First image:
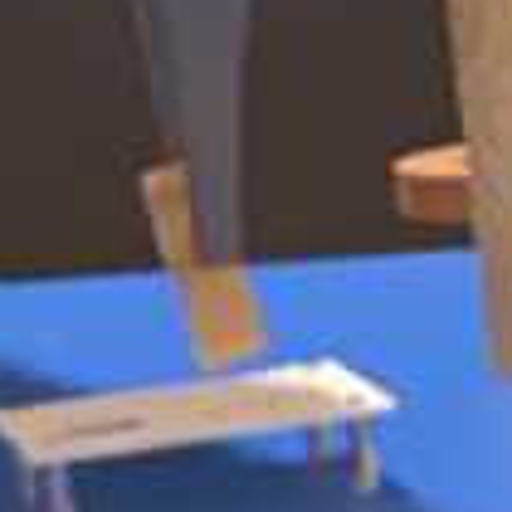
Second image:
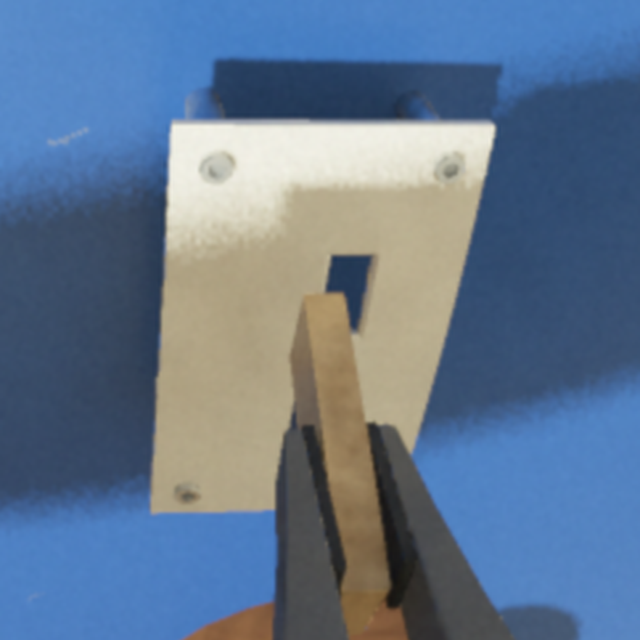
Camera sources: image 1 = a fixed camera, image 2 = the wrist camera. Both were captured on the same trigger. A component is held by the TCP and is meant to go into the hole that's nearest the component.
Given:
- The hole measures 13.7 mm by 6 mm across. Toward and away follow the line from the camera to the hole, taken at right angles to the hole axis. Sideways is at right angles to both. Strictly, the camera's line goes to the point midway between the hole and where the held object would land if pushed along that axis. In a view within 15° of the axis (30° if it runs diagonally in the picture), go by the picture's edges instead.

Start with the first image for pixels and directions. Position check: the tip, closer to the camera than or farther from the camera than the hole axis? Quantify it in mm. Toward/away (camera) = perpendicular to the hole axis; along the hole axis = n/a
Farther, 6.2 mm
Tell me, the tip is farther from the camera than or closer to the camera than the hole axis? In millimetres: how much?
Farther, 6.2 mm
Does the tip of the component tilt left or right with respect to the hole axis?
Right
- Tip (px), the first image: (234, 359)
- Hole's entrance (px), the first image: (237, 405)
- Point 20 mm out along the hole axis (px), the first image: (228, 302)
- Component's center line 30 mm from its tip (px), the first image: (187, 212)
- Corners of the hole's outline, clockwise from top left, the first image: (198, 407), (267, 397), (276, 403), (206, 414)
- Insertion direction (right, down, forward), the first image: [0.08, 0.97, 0.22]
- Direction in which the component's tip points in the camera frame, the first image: [0.30, 0.93, 0.23]
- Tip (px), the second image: (315, 325)
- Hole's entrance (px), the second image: (345, 298)
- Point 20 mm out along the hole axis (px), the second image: (379, 400)
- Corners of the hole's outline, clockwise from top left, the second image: (331, 257), (375, 256), (359, 337), (317, 338)
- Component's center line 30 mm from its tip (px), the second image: (343, 538)
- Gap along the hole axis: 7.6 mm
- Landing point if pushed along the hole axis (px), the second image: (305, 289)
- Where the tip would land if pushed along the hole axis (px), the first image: (238, 398)
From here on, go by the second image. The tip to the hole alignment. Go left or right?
Right
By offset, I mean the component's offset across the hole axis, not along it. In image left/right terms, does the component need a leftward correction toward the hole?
No
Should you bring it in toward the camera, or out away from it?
Out away from it
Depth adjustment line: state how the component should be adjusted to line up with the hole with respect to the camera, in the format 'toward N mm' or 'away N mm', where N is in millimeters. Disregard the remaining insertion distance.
away 3.8 mm
